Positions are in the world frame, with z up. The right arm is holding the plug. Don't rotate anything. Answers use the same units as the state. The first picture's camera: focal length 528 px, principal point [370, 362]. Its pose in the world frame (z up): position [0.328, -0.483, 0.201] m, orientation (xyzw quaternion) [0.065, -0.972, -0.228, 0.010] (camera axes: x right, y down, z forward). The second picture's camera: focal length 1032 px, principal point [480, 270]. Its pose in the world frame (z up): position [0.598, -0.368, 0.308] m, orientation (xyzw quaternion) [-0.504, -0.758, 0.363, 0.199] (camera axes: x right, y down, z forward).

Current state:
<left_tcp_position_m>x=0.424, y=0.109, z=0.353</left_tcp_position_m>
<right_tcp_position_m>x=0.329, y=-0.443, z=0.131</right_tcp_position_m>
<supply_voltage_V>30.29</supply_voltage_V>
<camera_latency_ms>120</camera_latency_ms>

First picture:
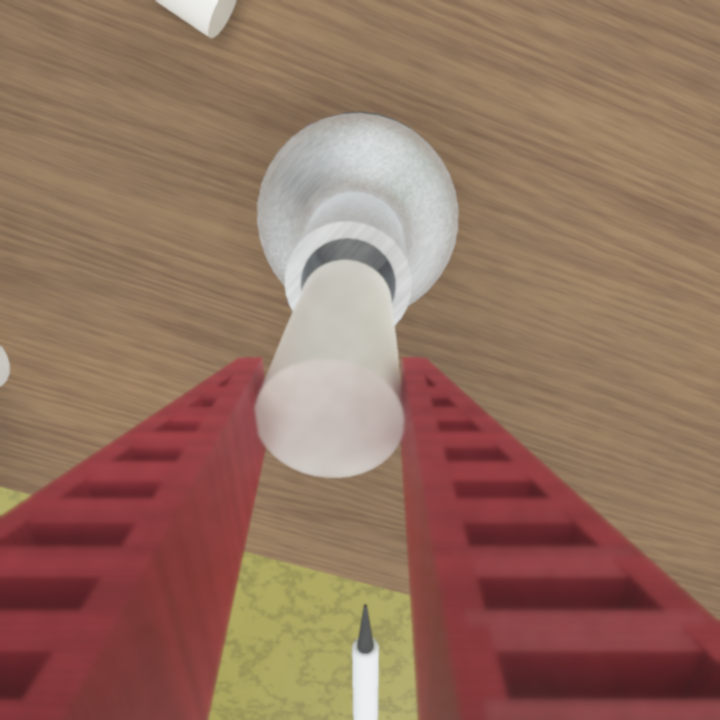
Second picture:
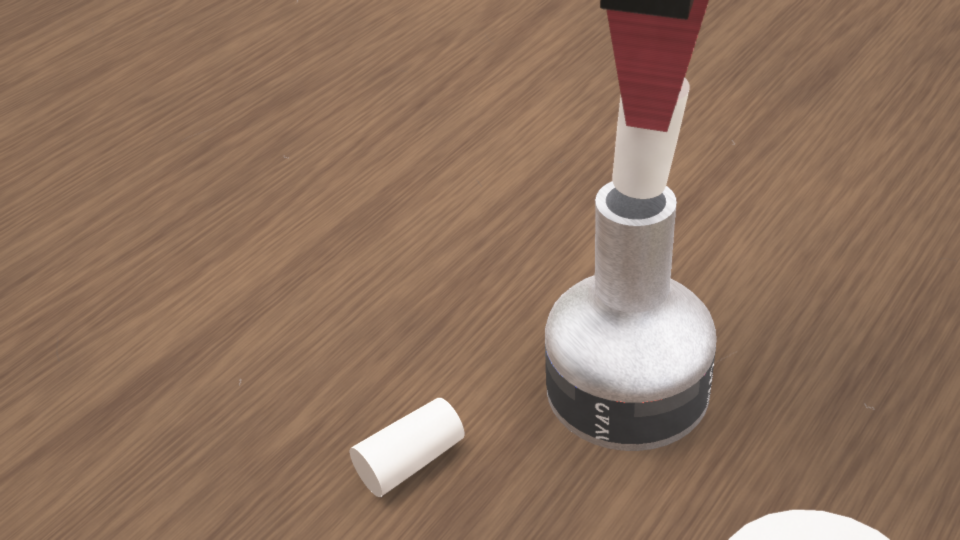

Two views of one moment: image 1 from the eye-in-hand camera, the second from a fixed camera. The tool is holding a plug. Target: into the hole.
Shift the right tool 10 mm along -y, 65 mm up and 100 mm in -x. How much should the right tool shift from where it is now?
x=-0.100, y=-0.010, z=0.065

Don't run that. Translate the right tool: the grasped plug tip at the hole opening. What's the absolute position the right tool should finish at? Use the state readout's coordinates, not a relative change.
x=0.329, y=-0.444, z=0.123
